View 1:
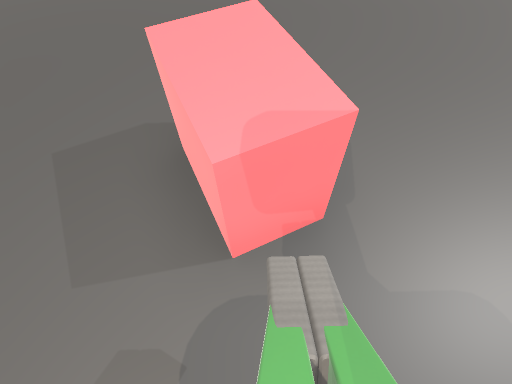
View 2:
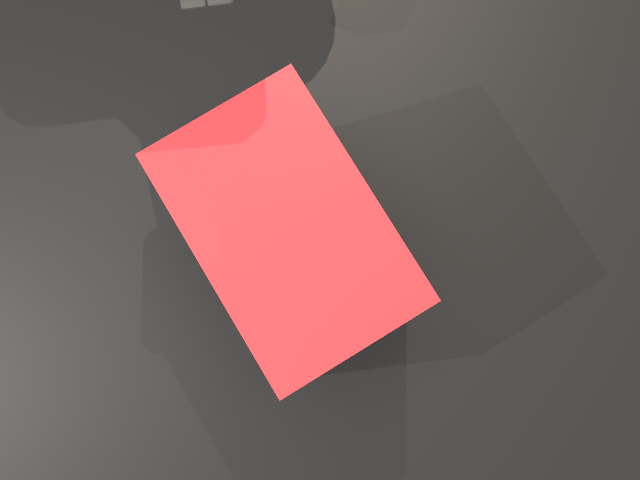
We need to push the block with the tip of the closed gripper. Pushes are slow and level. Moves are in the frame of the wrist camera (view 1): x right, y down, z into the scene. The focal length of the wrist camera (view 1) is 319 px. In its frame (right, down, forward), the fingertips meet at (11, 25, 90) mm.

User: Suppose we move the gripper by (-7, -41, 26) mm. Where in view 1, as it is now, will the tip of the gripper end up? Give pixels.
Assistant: (267, 148)

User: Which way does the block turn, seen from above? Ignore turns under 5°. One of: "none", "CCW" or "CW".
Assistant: none

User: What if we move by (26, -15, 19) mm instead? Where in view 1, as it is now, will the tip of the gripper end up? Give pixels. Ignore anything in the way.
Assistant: (364, 221)

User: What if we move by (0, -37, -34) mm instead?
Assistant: (319, 124)

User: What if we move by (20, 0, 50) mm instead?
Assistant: (328, 248)

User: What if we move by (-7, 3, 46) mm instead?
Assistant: (265, 256)

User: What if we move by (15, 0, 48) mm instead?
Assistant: (316, 249)

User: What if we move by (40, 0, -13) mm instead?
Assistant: (469, 294)

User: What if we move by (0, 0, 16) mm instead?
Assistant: (289, 264)
